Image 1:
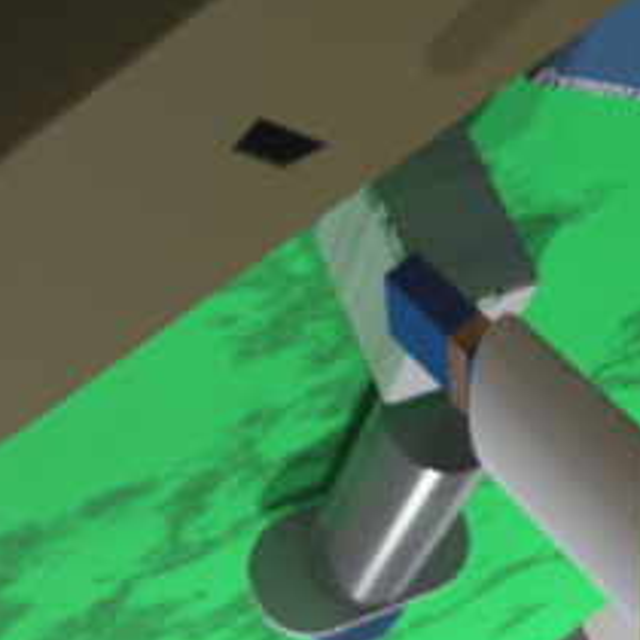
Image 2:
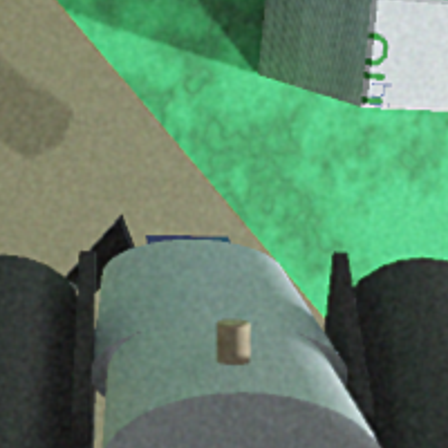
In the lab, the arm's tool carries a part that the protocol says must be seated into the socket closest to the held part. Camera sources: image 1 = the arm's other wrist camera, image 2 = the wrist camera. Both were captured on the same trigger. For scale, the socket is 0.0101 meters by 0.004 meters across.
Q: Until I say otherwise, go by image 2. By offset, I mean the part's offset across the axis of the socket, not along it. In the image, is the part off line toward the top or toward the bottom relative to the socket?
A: Toward the top
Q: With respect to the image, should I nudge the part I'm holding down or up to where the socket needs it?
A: down
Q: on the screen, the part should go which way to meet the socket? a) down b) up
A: a
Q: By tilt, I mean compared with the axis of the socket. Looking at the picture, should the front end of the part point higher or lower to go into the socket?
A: higher
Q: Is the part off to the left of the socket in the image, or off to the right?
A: It's off to the right.
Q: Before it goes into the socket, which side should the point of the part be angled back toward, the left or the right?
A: It should be angled back toward the left.
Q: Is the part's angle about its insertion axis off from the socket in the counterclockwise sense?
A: No.
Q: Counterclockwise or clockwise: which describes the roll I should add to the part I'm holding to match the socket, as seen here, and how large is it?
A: Counterclockwise, 43°.
